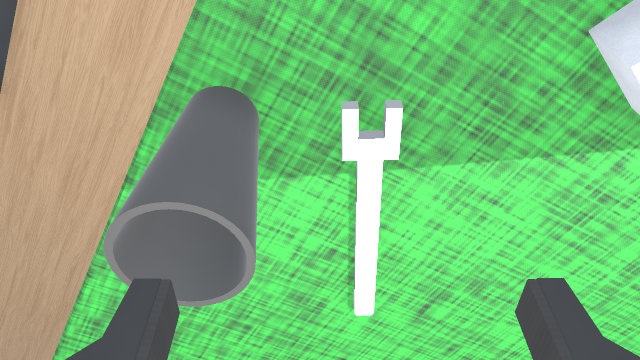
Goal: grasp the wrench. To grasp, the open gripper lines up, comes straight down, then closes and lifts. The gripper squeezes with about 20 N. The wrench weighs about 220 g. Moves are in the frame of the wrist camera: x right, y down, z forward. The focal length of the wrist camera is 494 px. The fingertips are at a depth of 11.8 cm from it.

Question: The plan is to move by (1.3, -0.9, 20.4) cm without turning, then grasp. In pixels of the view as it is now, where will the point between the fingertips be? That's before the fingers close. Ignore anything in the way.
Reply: (350, 207)

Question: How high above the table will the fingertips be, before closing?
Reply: 0.4 cm

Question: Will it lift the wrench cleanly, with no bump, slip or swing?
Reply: Yes.

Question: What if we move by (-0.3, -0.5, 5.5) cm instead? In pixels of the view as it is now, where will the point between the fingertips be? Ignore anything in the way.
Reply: (330, 242)

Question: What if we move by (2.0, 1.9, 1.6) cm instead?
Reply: (420, 352)

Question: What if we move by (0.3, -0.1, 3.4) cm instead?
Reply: (352, 264)

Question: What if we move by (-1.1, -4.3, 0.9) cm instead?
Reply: (302, 120)
